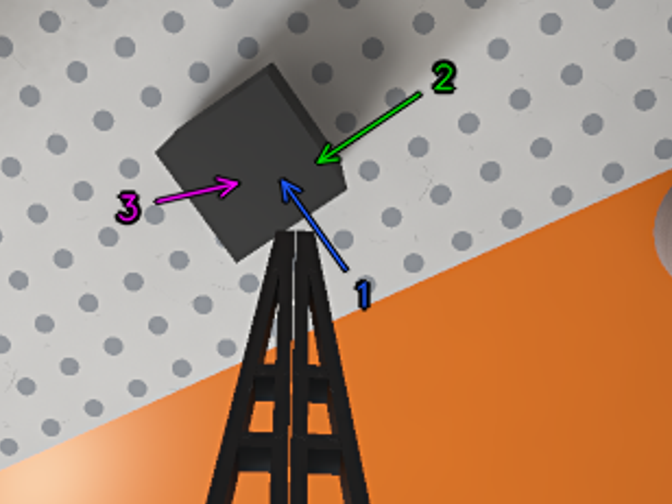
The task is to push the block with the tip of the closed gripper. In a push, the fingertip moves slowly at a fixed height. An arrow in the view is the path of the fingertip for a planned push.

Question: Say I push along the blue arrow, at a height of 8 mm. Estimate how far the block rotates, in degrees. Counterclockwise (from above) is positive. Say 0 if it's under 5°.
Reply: 0
